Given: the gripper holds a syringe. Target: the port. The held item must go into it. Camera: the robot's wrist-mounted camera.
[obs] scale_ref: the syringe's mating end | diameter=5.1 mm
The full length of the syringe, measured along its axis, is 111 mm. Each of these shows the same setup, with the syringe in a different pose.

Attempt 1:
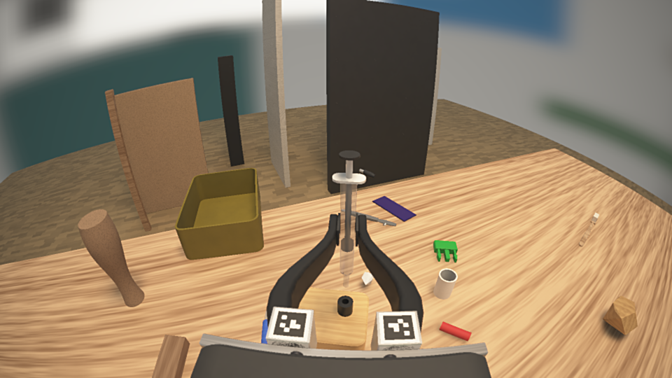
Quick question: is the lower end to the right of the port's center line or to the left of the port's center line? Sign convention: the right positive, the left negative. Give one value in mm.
0
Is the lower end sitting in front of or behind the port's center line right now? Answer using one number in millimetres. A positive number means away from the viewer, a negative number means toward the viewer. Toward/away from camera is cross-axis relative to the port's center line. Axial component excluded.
0
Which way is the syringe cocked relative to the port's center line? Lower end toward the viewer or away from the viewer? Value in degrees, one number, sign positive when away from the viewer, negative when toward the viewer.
0.0
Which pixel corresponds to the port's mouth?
x=345, y=301
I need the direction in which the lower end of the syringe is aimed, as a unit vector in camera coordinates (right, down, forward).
[0.00, 0.87, 0.49]

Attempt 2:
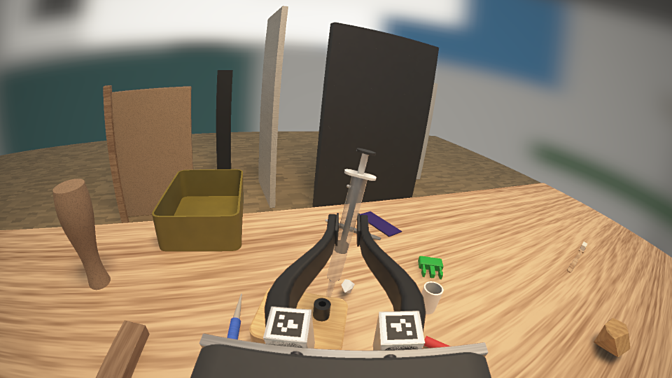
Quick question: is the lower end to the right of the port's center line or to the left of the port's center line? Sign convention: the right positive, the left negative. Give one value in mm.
4
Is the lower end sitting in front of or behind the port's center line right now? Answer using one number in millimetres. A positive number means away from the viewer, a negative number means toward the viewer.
0
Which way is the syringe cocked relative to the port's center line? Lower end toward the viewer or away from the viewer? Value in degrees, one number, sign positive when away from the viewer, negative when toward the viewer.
-7.1
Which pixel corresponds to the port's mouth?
x=322, y=303
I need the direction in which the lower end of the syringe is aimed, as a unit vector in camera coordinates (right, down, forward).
[-0.22, 0.94, 0.27]

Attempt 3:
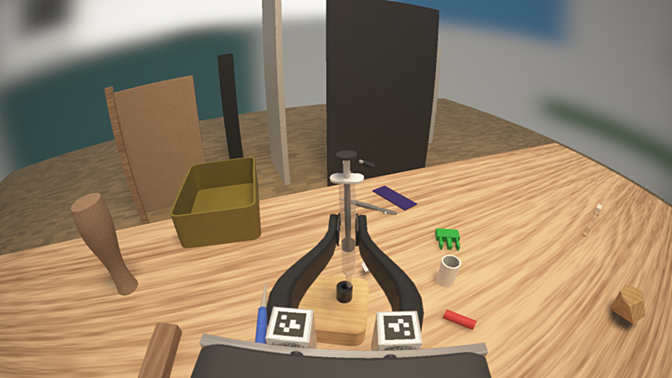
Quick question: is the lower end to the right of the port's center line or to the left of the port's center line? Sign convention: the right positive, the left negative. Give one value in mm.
4
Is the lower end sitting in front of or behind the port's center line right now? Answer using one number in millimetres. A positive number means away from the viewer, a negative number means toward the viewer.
-1
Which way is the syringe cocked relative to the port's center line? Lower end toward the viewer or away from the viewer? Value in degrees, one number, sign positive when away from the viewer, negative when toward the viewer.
0.1
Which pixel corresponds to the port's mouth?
x=344, y=286
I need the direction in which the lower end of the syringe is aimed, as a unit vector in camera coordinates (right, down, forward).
[0.03, 0.87, 0.49]

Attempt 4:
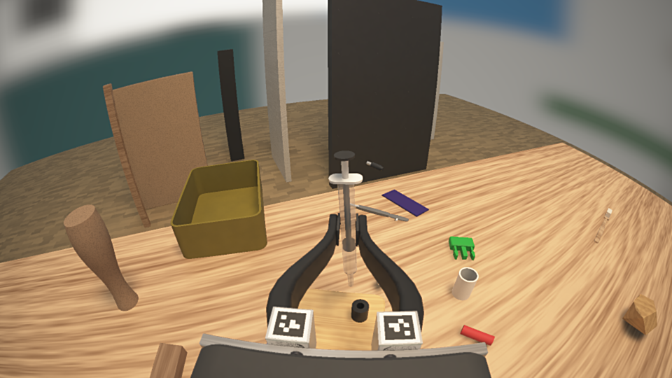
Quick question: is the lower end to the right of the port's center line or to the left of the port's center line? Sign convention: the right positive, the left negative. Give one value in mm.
-9
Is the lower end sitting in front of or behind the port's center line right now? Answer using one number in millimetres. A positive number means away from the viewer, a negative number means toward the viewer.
18
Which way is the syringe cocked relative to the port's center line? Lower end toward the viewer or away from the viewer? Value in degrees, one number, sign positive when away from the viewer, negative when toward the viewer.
-0.1
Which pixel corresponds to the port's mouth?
x=360, y=305
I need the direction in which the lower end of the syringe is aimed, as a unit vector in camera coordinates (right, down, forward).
[0.06, 0.87, 0.50]

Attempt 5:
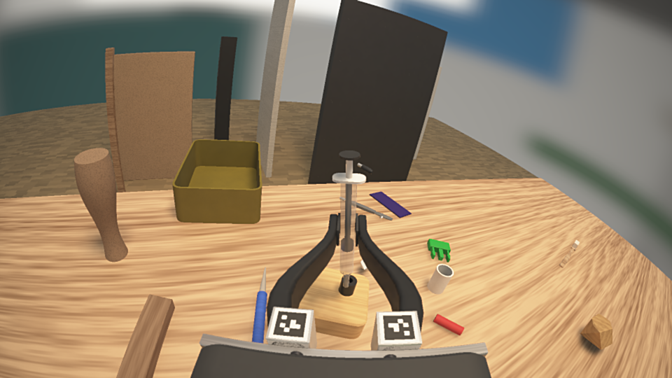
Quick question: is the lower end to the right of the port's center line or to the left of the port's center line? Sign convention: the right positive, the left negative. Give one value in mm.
-1
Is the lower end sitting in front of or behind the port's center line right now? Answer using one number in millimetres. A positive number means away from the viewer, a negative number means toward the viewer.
-10
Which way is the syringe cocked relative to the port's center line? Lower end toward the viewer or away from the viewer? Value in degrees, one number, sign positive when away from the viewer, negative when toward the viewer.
3.1
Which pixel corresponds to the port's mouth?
x=349, y=280
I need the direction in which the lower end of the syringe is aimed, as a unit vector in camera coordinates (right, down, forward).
[0.00, 0.87, 0.49]

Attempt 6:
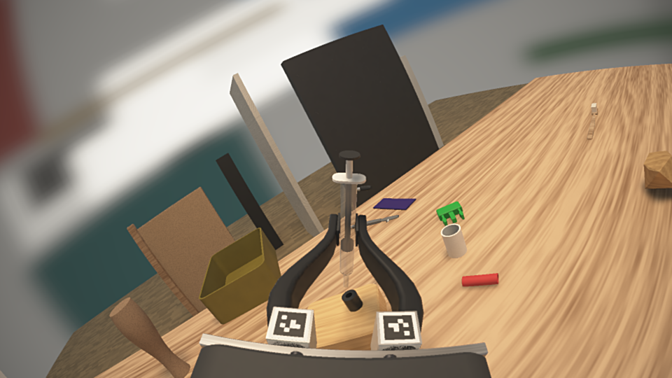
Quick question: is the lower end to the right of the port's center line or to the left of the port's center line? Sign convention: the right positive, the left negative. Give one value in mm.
2
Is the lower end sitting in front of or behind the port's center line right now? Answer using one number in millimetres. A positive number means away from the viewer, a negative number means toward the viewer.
-1
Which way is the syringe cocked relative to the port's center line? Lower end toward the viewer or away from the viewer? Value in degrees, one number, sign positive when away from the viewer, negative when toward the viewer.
18.9
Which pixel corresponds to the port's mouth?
x=348, y=295
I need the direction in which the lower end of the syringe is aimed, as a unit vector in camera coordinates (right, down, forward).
[0.00, 0.87, 0.49]

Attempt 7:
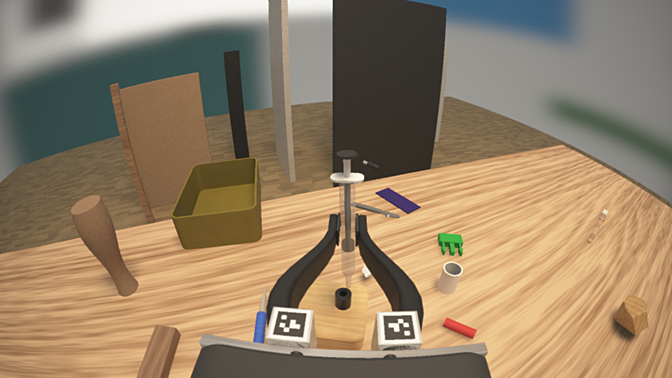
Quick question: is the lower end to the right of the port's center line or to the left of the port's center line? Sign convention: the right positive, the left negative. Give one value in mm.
4
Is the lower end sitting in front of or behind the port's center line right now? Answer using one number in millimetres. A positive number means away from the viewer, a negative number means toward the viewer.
3
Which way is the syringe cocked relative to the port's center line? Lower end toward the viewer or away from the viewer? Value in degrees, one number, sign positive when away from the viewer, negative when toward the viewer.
-1.7
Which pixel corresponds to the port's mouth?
x=343, y=293
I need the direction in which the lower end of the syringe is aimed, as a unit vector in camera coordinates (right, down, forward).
[0.03, 0.88, 0.47]

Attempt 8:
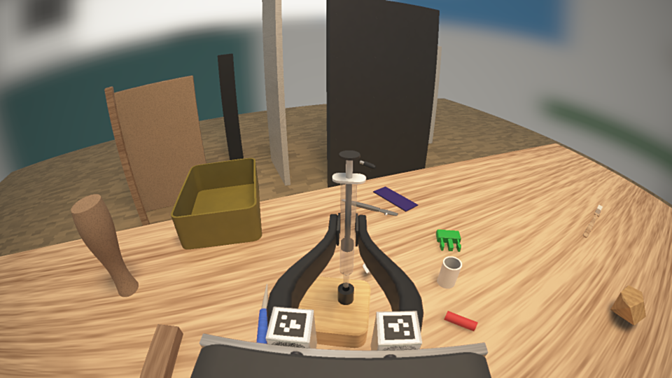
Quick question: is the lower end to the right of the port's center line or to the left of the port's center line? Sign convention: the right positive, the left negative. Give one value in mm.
0
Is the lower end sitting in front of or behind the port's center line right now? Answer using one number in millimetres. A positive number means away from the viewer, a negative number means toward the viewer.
0
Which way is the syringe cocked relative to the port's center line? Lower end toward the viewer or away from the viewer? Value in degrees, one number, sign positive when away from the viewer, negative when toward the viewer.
0.0
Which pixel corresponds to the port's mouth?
x=346, y=288
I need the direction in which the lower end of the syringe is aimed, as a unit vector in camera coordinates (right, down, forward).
[0.00, 0.87, 0.49]
